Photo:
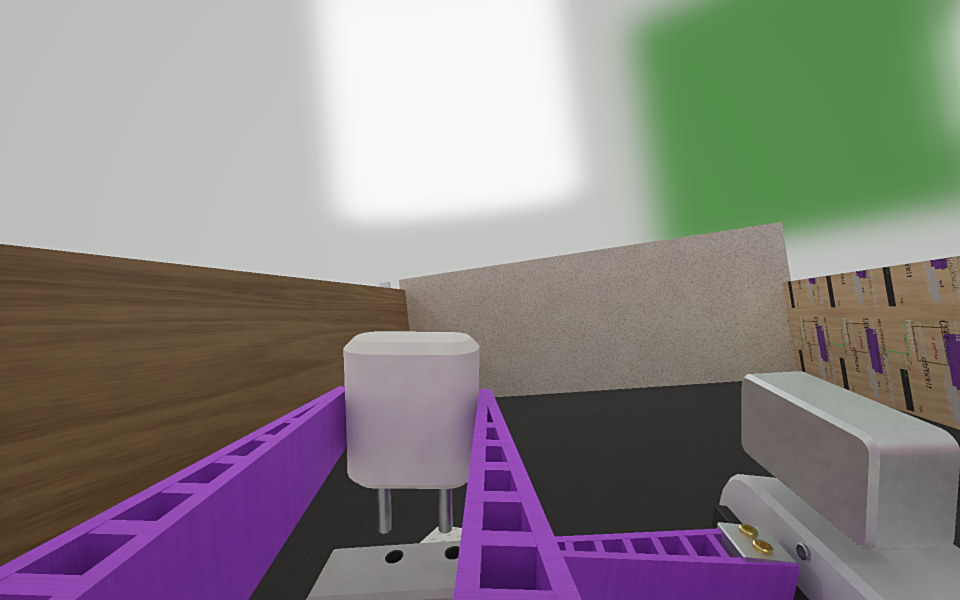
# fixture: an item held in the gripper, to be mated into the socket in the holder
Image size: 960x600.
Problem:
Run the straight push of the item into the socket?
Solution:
Not yet. Tilt the item's back end 6° left, pivoting on its tip. Turn it 3° clockwise, as seen from its back end. Shift the item 1.6 mm right. Then guide it straight in.
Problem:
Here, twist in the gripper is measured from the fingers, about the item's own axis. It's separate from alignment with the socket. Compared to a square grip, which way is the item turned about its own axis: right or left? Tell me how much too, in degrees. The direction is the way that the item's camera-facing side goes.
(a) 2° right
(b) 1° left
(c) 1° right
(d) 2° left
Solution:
a
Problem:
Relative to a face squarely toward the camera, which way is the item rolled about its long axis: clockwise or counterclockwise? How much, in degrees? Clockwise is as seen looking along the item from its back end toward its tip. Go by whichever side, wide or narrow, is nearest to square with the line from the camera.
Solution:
9° clockwise
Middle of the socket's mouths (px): (423, 554)
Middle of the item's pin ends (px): (415, 529)
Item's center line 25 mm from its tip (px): (414, 454)
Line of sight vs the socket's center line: 53°
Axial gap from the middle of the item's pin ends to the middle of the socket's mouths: 8.8 mm
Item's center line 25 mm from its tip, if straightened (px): (404, 454)
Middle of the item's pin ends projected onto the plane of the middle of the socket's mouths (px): (418, 555)
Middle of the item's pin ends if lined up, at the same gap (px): (420, 528)
